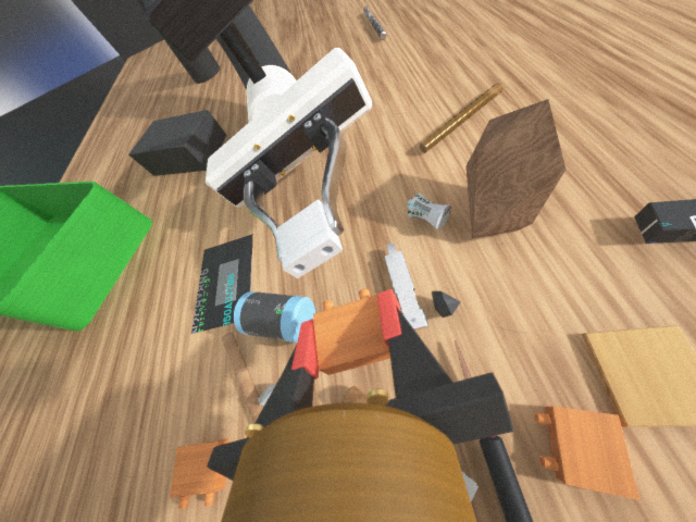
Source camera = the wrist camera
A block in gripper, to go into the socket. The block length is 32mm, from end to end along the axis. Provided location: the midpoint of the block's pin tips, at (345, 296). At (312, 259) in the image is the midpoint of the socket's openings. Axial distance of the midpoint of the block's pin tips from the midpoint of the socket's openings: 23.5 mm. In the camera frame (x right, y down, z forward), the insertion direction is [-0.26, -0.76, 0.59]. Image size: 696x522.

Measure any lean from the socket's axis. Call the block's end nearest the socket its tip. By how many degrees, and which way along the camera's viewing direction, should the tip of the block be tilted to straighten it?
3° away from the camera

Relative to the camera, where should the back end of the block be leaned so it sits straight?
Toward the camera
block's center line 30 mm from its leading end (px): (357, 359)
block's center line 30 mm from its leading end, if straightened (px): (363, 357)

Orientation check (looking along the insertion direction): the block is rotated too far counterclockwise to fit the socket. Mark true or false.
False

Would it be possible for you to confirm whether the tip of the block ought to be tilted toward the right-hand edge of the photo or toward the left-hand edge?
It ought to be tilted toward the left-hand edge.

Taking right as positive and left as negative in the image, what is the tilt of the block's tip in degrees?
5°
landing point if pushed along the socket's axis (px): (334, 259)
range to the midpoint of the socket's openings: 13.5 cm
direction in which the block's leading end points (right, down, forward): [-0.18, -0.81, 0.56]

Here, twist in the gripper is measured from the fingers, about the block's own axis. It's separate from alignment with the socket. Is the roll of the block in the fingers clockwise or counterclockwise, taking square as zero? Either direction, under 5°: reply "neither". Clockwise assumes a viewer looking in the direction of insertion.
clockwise

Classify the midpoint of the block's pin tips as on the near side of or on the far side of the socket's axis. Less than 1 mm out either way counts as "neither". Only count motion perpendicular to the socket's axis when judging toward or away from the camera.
far side

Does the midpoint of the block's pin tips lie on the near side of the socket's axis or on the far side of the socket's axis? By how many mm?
far side, 4.5 mm
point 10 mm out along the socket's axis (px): (316, 274)
